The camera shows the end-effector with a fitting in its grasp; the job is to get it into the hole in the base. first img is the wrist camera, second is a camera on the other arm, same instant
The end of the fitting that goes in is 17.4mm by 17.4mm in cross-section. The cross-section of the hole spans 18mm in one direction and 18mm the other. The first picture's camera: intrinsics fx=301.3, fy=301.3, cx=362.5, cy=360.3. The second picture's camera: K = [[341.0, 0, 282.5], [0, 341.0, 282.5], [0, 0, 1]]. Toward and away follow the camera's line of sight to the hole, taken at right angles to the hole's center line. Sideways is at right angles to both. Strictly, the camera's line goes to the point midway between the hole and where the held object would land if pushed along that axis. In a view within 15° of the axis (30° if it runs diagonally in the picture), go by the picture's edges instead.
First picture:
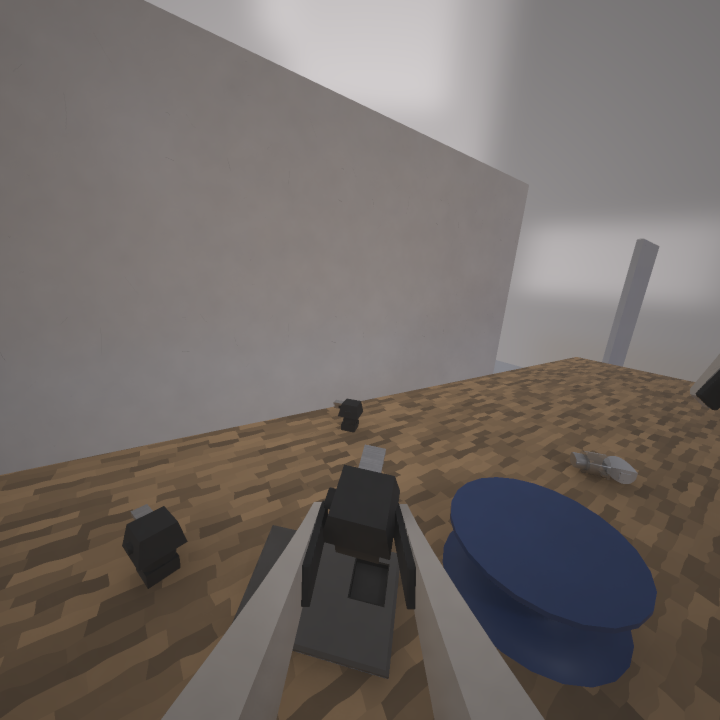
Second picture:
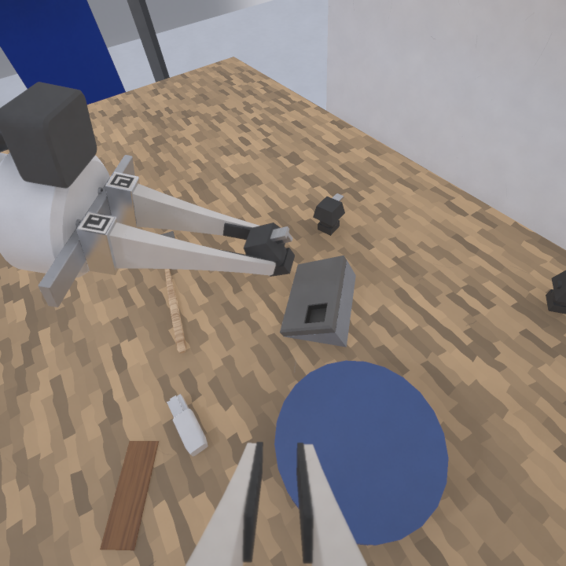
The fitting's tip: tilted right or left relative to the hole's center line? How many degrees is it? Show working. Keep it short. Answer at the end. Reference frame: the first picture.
Tip at (361, 535)
30 mm back along its center line: (362, 501)
If it were straight, that would be at (360, 501)
The difference has a component of 2.9 px right
At about 2.83 px/mm, that's 2.9 / 2.83 = 1.0 mm
Its back end leans asin(1.0 / 30) = 2° that way, so its tip points left
=> left, 2 deg
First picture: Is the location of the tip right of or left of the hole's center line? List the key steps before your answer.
Tip at (361, 535), hole at (369, 580)
Gap along the axis ≈ 58.7 mm
Pushed straight in, it lands at (364, 578)
Its miss has a component of 5.1 px left
Scale that way ≈ 1.85 px/mm
Offset = 5.1 / 1.85 = 2.8 mm
=> left
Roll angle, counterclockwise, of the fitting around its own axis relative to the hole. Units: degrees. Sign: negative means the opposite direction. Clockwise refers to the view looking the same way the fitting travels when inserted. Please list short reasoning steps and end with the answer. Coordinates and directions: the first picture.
Across its tip, its midline runs from (342, 530) to (381, 540)
Matched to the hole, that would run from (342, 531) to (381, 540)
So it's rolled about 2° clockwise
=> -2
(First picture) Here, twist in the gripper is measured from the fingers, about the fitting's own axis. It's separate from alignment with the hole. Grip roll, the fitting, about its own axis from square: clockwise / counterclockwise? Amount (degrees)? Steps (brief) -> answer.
Across its tip, its midline runs from (342, 530) to (381, 540)
Square in the fingers, that would run from (342, 535) to (381, 536)
So it's rolled about 13° clockwise
=> clockwise, 13 deg
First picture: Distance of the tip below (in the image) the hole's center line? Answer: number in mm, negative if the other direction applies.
-0.9
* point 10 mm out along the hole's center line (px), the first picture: (369, 574)
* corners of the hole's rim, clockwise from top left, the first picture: (356, 558), (388, 565), (383, 605), (349, 596)
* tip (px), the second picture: (282, 266)
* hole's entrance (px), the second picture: (315, 313)
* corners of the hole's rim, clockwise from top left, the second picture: (308, 305), (326, 303), (323, 321), (304, 322)
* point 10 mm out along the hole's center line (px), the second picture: (310, 306)
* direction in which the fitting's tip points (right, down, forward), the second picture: [0.48, 0.58, 0.65]
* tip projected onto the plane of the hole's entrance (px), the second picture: (316, 310)
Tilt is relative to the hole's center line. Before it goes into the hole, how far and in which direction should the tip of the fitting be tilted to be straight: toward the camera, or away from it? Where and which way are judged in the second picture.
2° toward the camera
